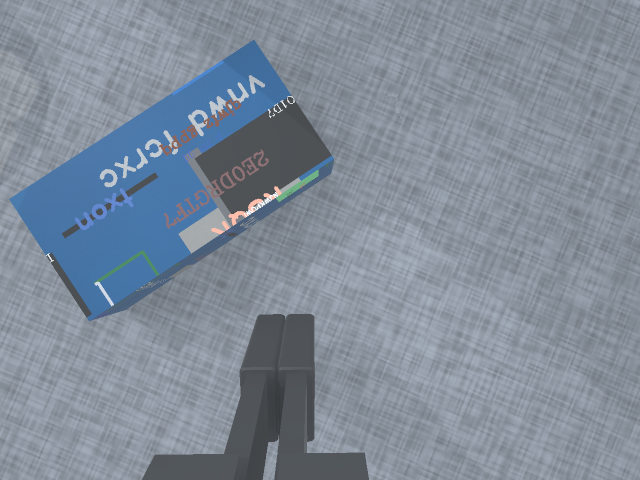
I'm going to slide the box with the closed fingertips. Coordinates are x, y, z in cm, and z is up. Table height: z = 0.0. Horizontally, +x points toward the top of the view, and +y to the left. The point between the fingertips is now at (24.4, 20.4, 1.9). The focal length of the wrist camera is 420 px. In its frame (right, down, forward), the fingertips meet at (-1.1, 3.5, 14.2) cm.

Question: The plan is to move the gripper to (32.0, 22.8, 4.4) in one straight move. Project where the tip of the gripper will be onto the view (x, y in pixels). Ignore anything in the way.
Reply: (198, 91)

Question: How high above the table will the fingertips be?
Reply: 4.4 cm

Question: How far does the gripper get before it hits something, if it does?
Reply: All the way

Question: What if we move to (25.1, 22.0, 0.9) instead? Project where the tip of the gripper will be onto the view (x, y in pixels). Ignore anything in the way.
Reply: (245, 318)
